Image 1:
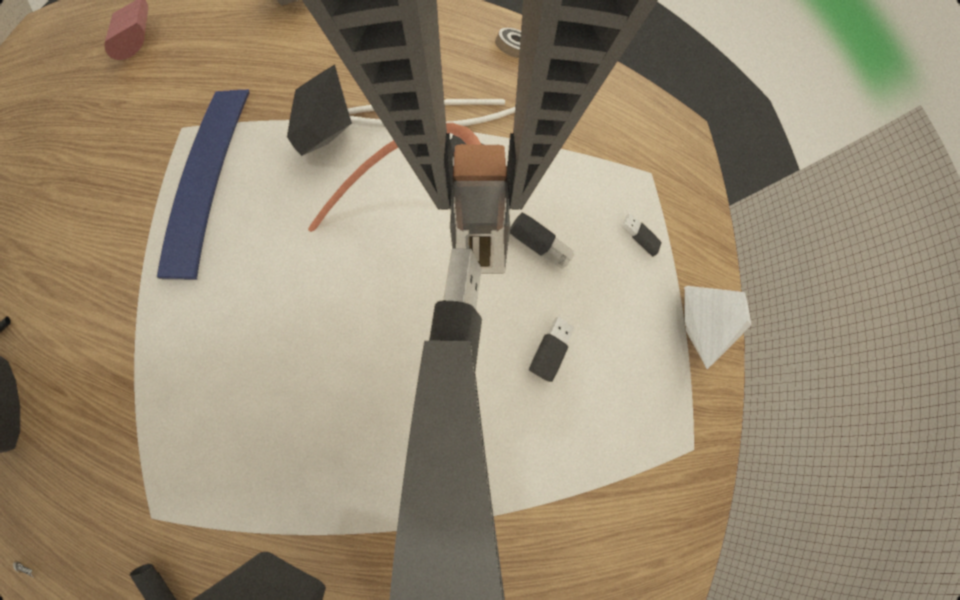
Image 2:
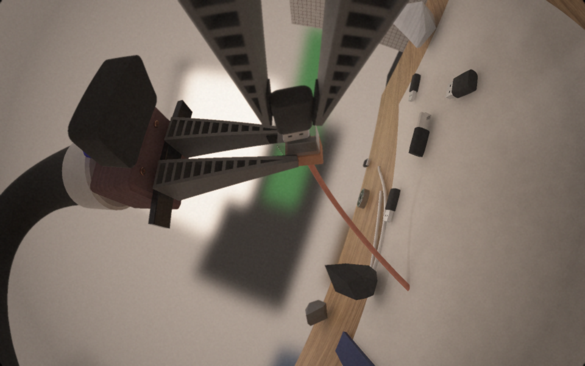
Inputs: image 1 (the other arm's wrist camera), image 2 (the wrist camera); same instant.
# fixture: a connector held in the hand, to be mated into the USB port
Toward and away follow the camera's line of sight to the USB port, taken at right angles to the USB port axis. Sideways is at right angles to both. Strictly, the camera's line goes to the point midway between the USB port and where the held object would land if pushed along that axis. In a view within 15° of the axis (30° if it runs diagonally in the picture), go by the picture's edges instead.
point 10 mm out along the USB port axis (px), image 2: (290, 122)
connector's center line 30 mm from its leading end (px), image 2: (291, 102)
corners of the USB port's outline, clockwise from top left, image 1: (468, 235), (491, 235), (490, 266), (469, 266)
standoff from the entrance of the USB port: 1.8 mm
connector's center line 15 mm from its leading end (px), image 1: (458, 323)
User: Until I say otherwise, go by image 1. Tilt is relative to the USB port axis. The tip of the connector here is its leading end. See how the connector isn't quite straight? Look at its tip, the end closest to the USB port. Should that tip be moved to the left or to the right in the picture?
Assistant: Left
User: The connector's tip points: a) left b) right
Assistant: b
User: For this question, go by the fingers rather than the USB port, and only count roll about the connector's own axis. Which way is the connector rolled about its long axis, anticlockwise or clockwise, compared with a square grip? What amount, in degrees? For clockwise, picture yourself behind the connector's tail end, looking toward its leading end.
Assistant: anticlockwise, 11 degrees
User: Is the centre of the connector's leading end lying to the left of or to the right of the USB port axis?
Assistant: left
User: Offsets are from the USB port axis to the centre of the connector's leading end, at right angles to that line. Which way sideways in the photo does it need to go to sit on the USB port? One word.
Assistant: right
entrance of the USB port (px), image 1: (480, 252)
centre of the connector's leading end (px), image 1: (467, 258)
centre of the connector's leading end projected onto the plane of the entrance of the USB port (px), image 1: (467, 252)
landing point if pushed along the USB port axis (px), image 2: (296, 137)
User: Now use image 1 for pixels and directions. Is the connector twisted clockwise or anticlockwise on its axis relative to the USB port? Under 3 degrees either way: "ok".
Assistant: anticlockwise
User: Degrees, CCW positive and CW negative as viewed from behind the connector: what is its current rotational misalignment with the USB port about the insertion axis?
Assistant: 10°
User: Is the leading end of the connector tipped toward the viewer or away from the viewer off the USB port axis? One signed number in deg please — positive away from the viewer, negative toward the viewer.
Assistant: -12
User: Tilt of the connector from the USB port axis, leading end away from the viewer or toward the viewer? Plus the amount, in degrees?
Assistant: toward, 12 degrees
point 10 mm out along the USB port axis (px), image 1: (480, 290)
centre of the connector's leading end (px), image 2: (295, 136)
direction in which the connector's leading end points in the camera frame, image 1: [0.12, -0.96, 0.26]
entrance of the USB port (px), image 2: (295, 133)
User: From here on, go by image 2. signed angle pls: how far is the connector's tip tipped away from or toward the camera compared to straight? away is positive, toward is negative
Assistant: +11°
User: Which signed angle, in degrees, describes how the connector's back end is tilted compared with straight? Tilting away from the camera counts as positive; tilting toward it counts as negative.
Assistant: -11°
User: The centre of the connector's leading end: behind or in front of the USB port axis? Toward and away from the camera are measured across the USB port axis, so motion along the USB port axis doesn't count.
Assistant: in front
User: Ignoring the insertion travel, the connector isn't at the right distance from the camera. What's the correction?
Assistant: Move it farther from the camera.
